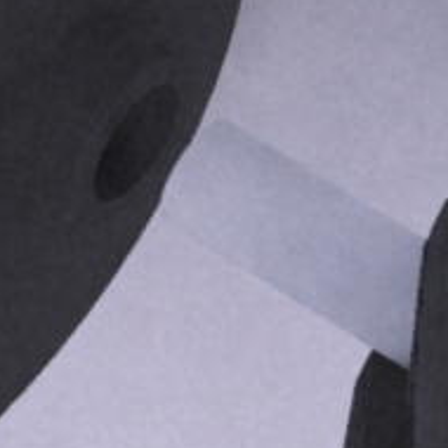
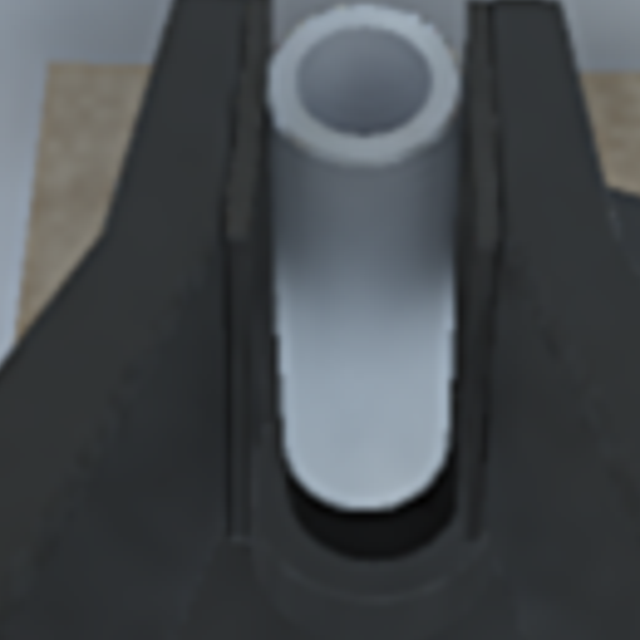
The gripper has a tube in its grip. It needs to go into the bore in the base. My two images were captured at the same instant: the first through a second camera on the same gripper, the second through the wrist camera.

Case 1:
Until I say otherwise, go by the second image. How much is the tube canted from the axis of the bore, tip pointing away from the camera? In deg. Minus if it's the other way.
0
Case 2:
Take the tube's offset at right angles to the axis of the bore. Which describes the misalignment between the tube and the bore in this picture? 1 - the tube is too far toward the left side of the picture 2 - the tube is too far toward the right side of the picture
1
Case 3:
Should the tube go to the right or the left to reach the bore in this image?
The right
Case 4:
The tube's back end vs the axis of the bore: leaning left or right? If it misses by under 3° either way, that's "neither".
neither
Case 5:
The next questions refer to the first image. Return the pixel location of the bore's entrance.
(137, 143)
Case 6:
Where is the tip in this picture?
(196, 170)
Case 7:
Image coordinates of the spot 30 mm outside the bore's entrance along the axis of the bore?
(376, 287)
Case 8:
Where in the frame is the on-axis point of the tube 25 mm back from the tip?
(396, 291)
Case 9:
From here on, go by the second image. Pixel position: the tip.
(366, 434)
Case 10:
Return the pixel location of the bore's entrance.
(375, 480)
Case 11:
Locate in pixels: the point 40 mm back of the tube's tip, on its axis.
(364, 147)
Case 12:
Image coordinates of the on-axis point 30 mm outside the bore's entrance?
(376, 284)
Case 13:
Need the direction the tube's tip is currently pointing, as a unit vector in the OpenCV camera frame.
[-0.06, 0.59, 0.80]
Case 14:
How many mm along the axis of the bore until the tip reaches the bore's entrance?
7 mm
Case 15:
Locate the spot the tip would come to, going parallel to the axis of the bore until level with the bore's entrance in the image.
(366, 476)
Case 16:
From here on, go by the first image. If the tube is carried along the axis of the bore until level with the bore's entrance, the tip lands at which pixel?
(140, 137)
